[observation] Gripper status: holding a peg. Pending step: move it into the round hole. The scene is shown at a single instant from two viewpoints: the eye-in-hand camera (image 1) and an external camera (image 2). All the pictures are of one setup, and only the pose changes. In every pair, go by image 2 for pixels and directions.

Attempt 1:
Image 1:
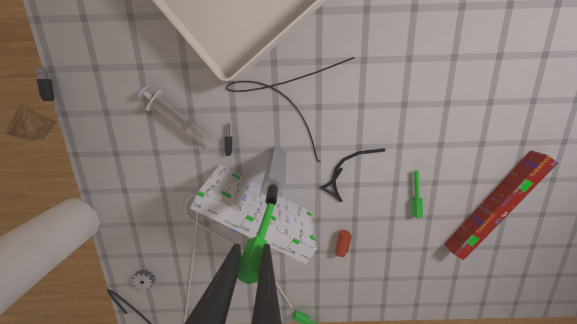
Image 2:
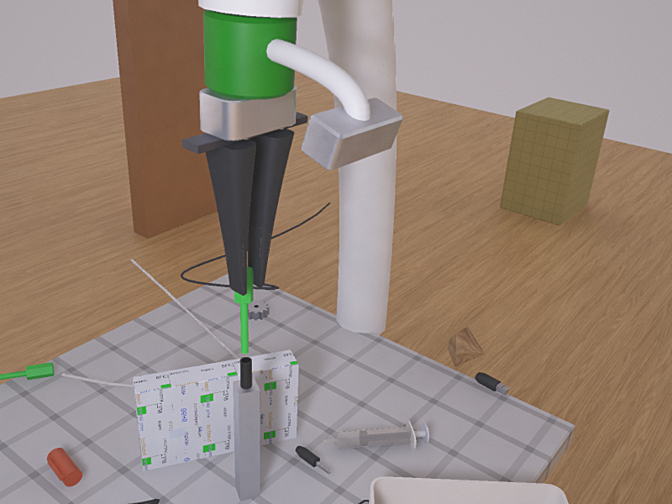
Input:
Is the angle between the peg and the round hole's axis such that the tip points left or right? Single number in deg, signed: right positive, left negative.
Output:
0
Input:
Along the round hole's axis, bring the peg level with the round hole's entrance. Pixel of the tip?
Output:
[244, 359]
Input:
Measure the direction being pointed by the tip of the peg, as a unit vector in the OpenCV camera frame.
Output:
[-0.02, 0.96, 0.27]

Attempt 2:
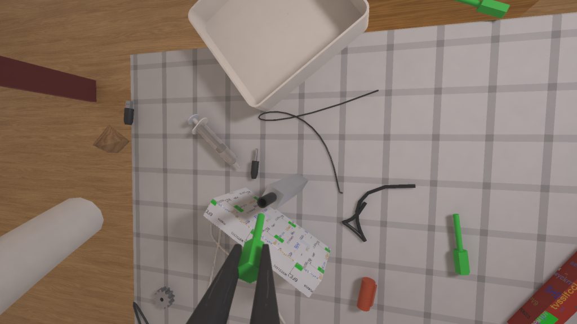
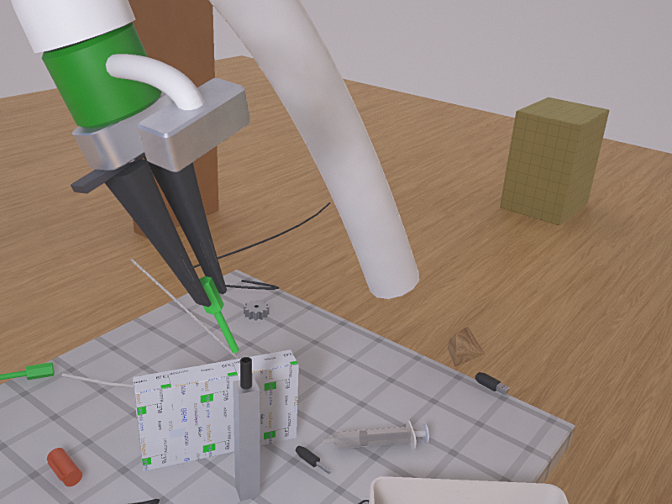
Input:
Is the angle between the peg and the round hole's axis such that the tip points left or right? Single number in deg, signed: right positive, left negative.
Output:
+20
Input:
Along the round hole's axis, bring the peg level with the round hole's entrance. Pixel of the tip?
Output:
[235, 355]
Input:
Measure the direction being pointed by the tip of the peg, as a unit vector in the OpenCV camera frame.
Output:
[0.29, 0.82, 0.49]
